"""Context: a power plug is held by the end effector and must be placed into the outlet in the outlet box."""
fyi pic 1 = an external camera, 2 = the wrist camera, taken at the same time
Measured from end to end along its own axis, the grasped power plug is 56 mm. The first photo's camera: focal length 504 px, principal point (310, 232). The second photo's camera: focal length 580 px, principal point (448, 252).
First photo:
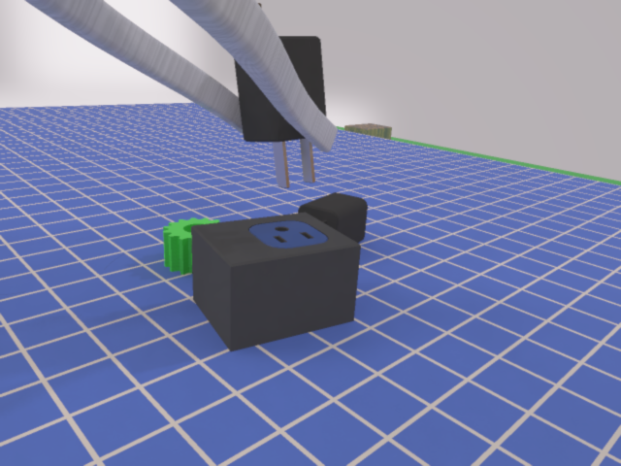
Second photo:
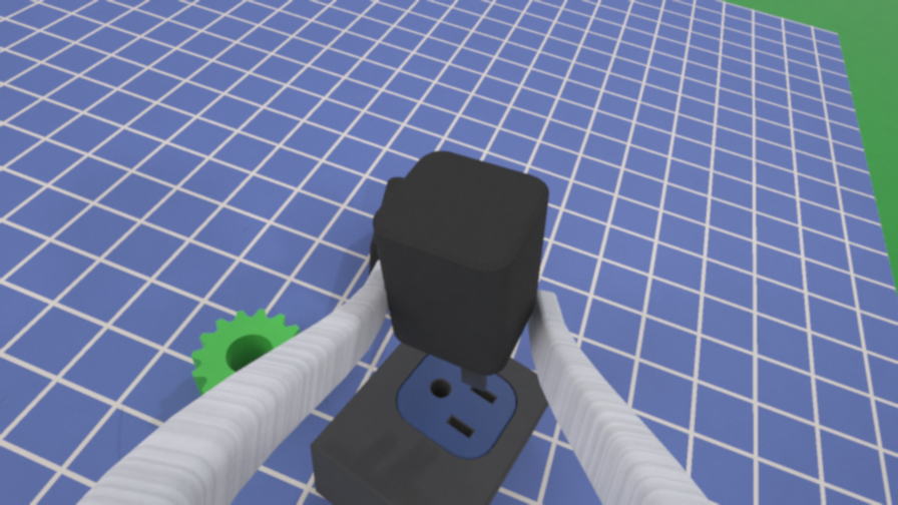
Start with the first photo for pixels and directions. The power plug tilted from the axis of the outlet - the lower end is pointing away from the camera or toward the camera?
Toward
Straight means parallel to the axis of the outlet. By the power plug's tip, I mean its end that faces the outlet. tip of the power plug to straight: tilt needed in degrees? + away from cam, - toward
+5°
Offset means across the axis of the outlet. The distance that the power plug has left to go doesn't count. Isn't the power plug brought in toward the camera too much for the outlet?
No
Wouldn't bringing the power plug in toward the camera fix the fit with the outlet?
Yes
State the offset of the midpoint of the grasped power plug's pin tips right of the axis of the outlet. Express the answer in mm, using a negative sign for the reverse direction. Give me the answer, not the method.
-0.1
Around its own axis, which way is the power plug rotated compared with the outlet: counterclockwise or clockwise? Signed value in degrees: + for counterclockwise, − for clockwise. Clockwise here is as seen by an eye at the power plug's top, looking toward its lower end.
7
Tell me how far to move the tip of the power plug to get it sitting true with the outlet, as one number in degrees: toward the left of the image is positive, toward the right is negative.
8°
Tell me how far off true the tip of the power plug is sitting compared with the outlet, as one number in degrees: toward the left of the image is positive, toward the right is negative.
-8°
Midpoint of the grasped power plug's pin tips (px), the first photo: (289, 184)
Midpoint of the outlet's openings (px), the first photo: (288, 233)
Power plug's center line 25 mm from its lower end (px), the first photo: (283, 122)
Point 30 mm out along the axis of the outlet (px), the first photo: (290, 164)
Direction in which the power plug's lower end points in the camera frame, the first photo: [0.09, 0.96, 0.25]
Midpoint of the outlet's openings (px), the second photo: (457, 399)
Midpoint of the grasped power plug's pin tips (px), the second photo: (466, 358)
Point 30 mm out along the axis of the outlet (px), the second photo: (474, 343)
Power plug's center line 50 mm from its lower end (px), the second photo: (462, 223)
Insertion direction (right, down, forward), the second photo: [-0.13, 0.65, 0.75]
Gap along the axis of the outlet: 21.3 mm
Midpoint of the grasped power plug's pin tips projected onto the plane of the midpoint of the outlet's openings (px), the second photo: (455, 396)
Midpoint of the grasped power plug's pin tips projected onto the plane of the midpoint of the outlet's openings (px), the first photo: (287, 232)
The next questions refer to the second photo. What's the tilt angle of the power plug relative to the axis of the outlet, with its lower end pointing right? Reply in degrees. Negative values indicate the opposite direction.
9
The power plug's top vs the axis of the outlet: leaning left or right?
Left
